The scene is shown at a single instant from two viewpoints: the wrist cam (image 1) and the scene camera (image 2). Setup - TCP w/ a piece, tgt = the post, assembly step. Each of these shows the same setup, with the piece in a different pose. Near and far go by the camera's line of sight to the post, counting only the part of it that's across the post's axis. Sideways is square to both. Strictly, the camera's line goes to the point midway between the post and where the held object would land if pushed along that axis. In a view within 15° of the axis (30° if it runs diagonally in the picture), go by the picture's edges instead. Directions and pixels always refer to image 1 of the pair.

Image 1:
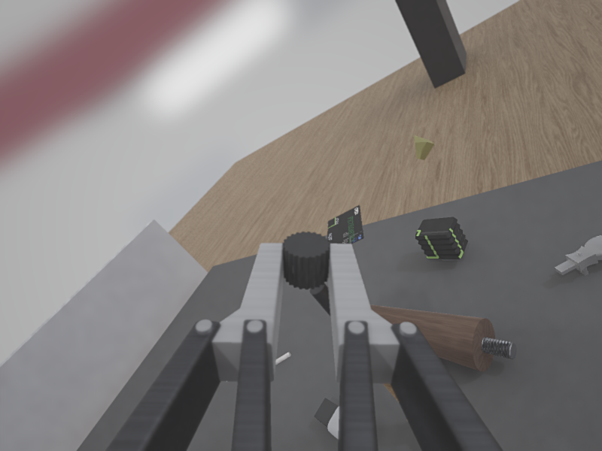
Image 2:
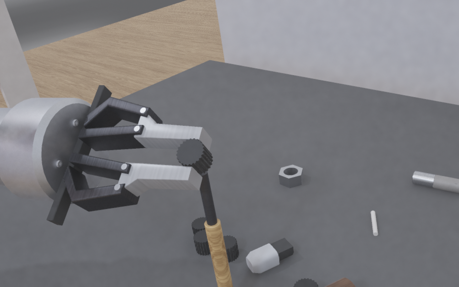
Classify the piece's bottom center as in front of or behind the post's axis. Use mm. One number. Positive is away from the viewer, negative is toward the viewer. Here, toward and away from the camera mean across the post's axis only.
-0.1
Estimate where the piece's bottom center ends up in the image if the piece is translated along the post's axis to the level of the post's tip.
(317, 287)

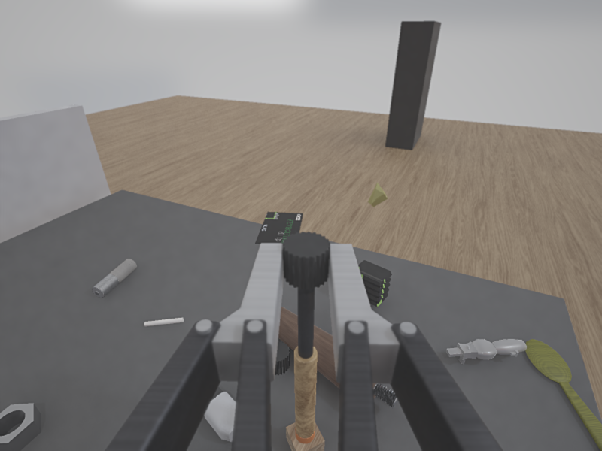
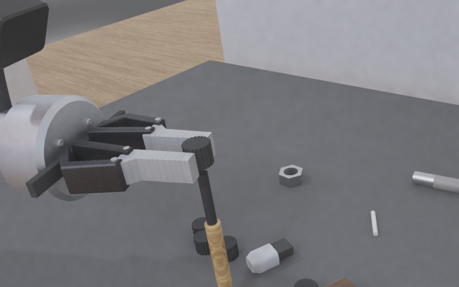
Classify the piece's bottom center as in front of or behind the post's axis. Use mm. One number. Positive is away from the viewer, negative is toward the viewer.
0.0
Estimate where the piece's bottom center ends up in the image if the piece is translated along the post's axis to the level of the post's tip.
(306, 287)

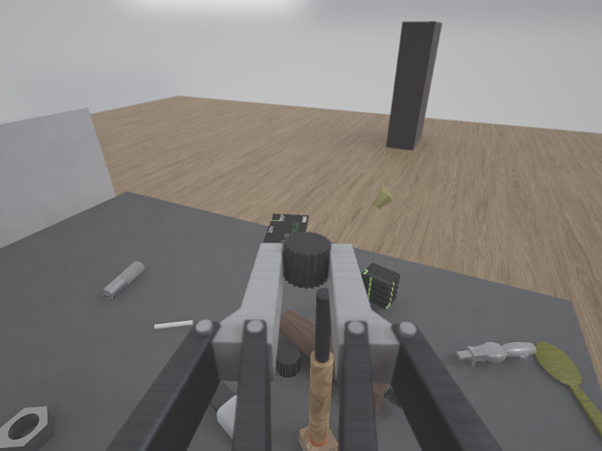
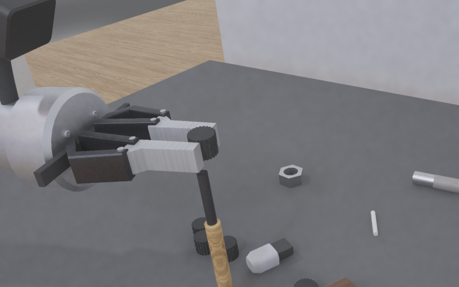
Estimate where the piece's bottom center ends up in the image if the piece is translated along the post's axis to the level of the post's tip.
(305, 293)

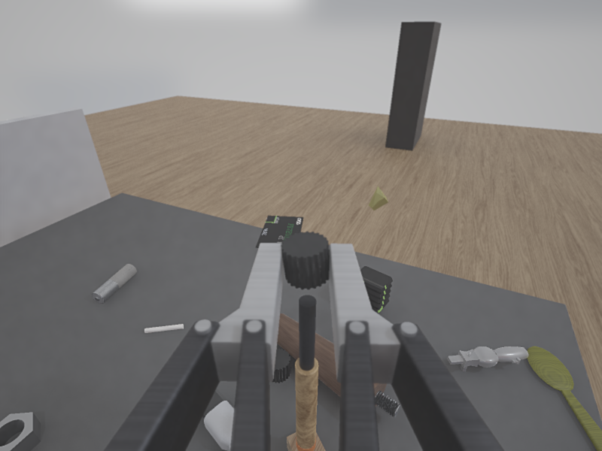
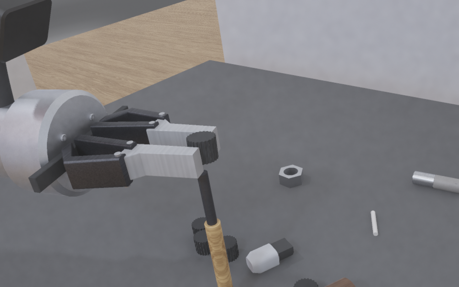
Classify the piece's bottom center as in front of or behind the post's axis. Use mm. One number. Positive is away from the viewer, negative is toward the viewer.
3.9
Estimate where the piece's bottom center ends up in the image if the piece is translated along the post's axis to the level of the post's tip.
(307, 294)
